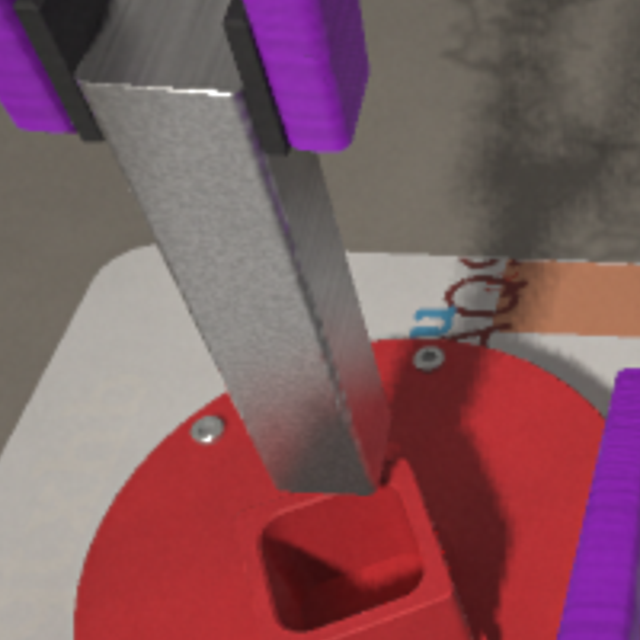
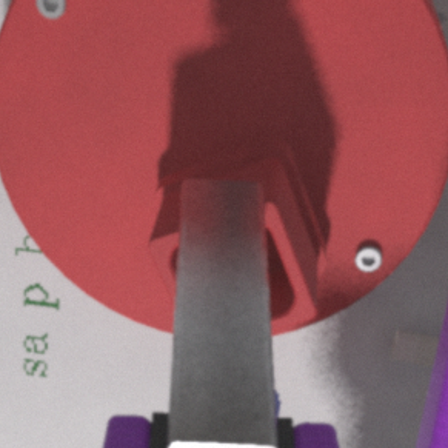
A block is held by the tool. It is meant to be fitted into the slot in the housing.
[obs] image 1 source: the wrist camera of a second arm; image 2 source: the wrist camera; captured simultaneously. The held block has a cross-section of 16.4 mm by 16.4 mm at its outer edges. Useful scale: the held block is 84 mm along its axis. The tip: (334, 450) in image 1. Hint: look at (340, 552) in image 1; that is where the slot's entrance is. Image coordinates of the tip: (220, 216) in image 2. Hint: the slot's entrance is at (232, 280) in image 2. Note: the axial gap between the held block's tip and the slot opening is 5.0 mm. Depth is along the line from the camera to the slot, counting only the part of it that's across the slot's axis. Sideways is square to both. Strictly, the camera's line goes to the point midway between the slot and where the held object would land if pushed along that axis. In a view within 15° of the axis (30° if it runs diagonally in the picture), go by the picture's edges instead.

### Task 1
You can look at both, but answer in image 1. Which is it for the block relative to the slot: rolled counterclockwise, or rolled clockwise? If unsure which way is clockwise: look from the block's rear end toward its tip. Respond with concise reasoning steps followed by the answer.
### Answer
Across its tip, its midline runs from (283, 447) to (385, 452)
Matched to the slot, that would run from (283, 465) to (383, 435)
So it's rolled about 24° clockwise
Answer: clockwise
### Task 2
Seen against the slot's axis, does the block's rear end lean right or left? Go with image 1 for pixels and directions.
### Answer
right
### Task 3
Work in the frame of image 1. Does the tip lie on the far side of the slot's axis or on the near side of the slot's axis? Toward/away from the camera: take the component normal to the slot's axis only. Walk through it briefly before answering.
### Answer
Image 1: tip at (334, 450), slot at (340, 552)
Image 2: tip at (220, 216), slot at (232, 280)
Let g be the gap along the axis, d the offset away from image 1's camera, and s the offset to the right in image 1
s ≈ 5.8 mm
In image 1 it looks 15.6 mm out along the axis: 0.57 g + 0.82 d - 0.02 s = 15.6
In image 2 it looks -12.2 mm out along the axis: 0.44 g - 0.72 d - 0.53 s = -12.2
Solving: g = 5.0 mm, d = 15.7 mm
Answer: far side
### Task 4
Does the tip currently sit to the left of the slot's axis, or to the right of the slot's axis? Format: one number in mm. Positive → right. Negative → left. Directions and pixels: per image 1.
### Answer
5.8
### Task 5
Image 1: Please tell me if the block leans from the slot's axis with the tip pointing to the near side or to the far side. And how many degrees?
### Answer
far side, 6 deg
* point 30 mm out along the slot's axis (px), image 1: (285, 441)
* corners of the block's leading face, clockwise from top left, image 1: (293, 405), (393, 411), (376, 496), (272, 491)
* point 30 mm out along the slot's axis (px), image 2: (221, 348)
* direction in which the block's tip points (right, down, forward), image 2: [0.01, -0.64, 0.77]
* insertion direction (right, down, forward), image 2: [0.09, -0.57, 0.82]
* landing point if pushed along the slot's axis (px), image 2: (222, 207)
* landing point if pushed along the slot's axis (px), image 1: (342, 467)
